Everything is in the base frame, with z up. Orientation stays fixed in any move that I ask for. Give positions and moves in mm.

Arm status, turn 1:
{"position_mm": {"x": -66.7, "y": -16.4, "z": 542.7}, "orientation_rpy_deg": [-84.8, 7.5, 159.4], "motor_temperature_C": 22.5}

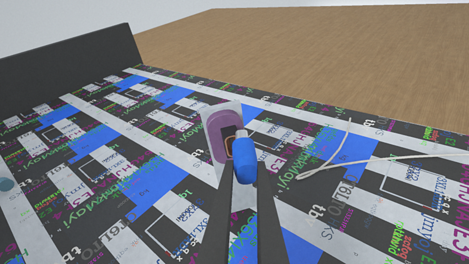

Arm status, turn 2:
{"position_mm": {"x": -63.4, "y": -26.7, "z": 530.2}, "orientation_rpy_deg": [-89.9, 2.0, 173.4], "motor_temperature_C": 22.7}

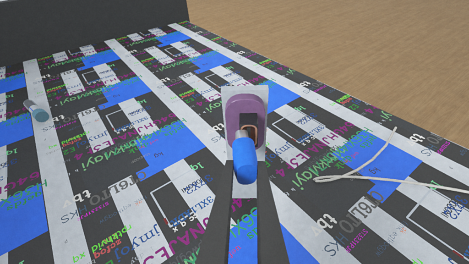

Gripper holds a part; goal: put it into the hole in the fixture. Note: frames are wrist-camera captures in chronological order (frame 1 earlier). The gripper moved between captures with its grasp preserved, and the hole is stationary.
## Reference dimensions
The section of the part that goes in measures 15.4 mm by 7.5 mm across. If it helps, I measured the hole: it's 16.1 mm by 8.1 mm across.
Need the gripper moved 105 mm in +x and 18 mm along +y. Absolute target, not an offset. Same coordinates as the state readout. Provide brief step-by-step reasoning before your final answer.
Now at {"x": -63.4, "y": -26.7, "z": 530.2}
Move by {"x": 105.0, "y": 18.0, "z": 0.0}
x: -63.4 + 105.0 = 41.6
y: -26.7 + 18.0 = -8.7
z: 530.2 + 0.0 = 530.2
Final answer: {"x": 41.6, "y": -8.7, "z": 530.2}
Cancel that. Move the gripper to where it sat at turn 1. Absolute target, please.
{"x": -66.7, "y": -16.4, "z": 542.7}
